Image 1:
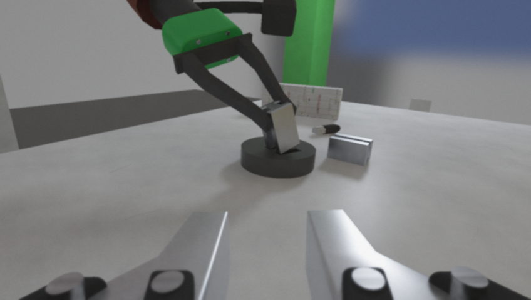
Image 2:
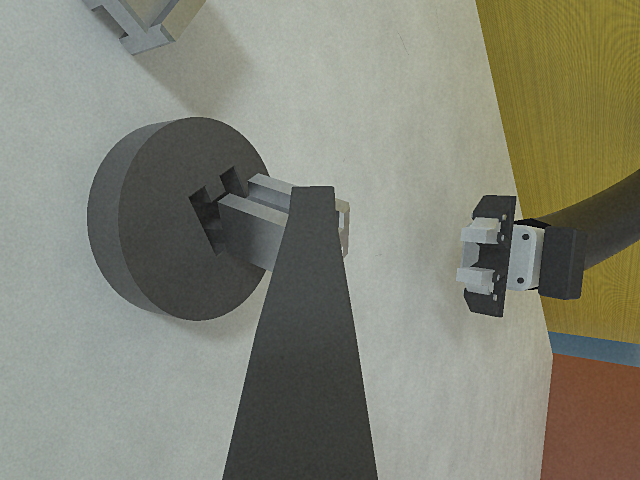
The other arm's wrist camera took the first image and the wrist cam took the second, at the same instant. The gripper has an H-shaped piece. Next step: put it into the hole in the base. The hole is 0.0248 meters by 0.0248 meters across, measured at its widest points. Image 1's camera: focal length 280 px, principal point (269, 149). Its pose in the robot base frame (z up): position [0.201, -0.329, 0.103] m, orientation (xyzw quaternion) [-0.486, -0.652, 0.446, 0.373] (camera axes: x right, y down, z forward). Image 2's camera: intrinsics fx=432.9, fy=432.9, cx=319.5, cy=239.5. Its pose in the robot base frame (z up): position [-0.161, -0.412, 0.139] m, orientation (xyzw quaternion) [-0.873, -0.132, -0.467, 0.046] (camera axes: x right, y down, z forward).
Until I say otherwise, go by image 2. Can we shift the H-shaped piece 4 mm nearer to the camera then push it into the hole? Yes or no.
No. Tilt the H-shaped piece's back end 16.5° toward the top of the picture and 7.4° nearer to the camera, pivoting on its leading end. Then make that move, and push it straight in.
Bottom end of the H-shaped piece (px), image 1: (283, 146)
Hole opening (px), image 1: (282, 148)
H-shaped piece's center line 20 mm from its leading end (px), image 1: (278, 127)
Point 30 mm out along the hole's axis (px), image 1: (285, 118)
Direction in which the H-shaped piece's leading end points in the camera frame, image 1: [0.22, 0.87, 0.45]
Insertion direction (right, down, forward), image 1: [-0.05, 0.94, 0.32]
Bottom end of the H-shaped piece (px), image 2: (240, 211)
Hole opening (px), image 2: (226, 210)
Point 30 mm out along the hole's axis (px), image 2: (288, 211)
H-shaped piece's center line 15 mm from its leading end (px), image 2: (271, 223)
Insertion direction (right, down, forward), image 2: [-0.83, -0.04, 0.56]
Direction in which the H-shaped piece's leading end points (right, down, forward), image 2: [-0.85, -0.32, 0.41]
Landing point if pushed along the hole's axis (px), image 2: (233, 211)
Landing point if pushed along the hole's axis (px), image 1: (282, 150)
